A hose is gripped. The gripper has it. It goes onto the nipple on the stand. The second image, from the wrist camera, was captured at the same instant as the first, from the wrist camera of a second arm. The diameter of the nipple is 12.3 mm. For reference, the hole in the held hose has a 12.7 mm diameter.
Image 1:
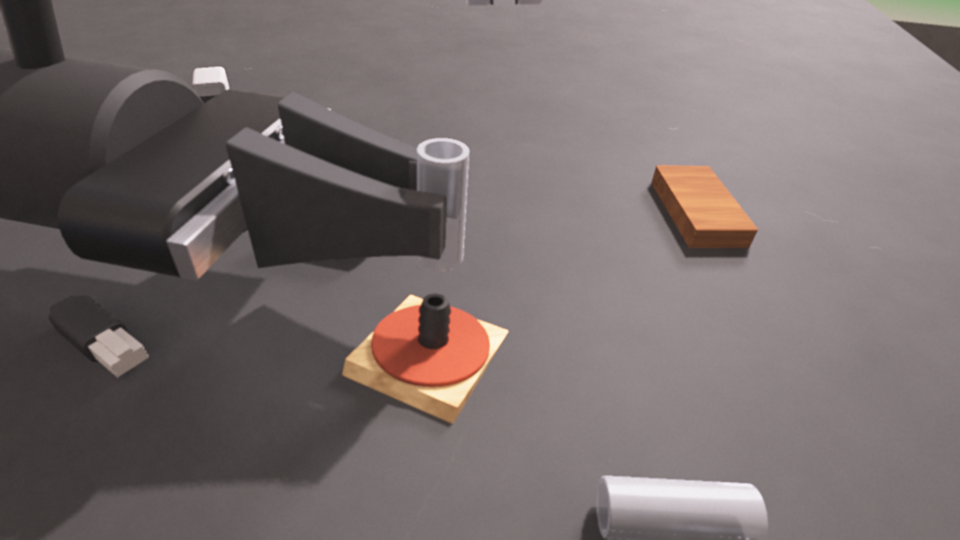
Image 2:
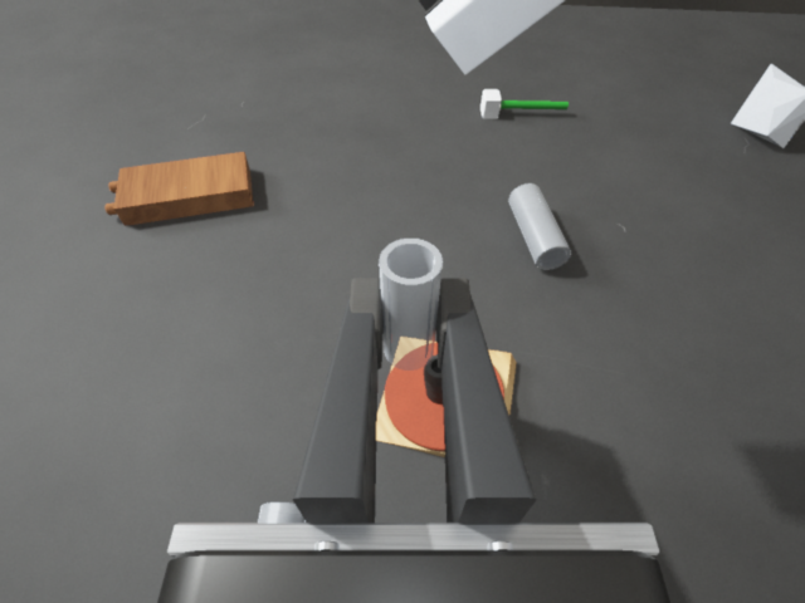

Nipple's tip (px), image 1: (435, 301)
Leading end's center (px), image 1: (440, 257)
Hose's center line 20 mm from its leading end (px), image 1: (441, 211)
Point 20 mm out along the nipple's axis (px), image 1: (438, 255)
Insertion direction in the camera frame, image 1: [-0.09, 0.83, 0.55]
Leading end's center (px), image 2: (409, 349)
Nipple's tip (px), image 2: (439, 365)
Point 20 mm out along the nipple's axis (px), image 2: (437, 333)
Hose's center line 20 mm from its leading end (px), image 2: (409, 313)
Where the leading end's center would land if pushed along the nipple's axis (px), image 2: (412, 369)
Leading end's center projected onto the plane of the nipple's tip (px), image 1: (439, 286)
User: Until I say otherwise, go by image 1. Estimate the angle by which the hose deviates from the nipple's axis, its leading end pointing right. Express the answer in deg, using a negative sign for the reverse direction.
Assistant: 2
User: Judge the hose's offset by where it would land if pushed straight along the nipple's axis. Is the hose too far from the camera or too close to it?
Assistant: Too far from the camera, by 9.7 mm.
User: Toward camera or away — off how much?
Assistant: 9.7 mm away from the camera.
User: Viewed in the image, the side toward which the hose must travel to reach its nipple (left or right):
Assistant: Left
